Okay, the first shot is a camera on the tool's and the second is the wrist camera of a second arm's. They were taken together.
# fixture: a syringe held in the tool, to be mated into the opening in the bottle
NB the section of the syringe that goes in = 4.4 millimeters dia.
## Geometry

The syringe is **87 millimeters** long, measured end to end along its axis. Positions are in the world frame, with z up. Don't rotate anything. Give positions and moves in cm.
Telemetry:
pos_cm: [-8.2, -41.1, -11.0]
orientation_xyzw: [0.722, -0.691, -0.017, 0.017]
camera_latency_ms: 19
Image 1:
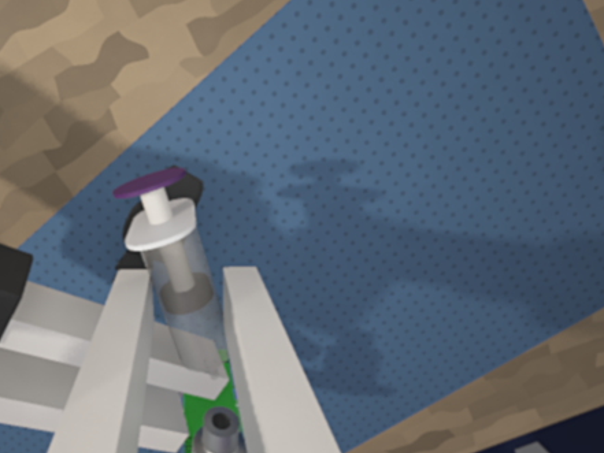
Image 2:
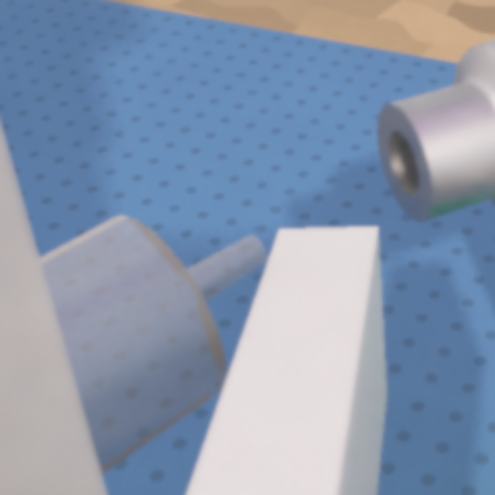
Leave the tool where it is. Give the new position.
[-8.2, -41.1, -11.0]
